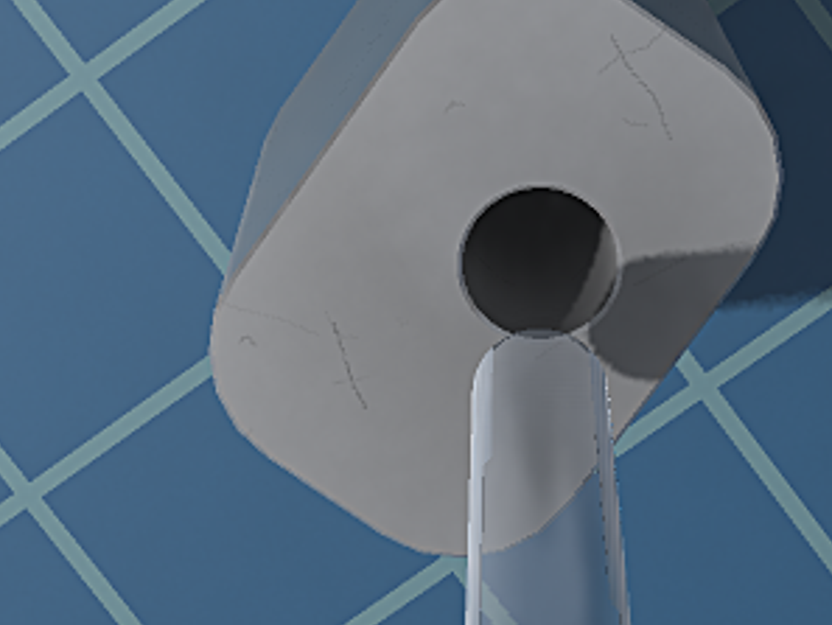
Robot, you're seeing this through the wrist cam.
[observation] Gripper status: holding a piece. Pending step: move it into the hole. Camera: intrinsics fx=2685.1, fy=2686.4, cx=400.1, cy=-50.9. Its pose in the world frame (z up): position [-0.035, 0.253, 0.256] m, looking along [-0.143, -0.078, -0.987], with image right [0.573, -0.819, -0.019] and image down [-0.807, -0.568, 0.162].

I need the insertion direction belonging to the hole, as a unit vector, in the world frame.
[0.00, 0.00, -1.00]
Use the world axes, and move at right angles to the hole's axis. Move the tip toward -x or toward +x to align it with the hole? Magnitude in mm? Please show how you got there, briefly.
Move to the right ≈ 1.0 mm, along [0.66, -0.75, 0.00]
Move away from the viewer ≈ -5.5 mm, along [-0.75, -0.66, 0.00]
x: 1.0 × 0.66 + -5.5 × -0.75 = 4.8 mm
Final answer: 4.8 mm +x
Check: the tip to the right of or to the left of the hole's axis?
Left
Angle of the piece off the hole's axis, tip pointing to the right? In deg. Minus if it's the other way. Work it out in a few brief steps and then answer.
Tip at (540,387)
30 mm back along its center line: (546,570)
If it were straight, that would be at (556,545)
The difference has a component of 12.5 px to the left
At about 16.31 px/mm, that's 12.5 / 16.31 = 0.8 mm
Its rear end leans asin(0.8 / 30) = 2° that way, so its tip points to the right
Final answer: 2
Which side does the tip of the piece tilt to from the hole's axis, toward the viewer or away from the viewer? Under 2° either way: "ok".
Toward
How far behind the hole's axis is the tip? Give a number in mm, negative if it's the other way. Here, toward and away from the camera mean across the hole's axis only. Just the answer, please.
5.5
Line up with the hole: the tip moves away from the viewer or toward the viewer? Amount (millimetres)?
5.5 mm toward
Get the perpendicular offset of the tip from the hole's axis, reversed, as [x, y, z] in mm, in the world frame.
[4.8, 2.9, 0.0]
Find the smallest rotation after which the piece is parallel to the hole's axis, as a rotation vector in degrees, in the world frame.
[-1, 3, 0]
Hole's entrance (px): (540,264)
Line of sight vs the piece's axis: 22°
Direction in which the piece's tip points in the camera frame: [0.04, -0.21, 0.98]
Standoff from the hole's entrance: 12.4 mm
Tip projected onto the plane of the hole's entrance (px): (534,335)
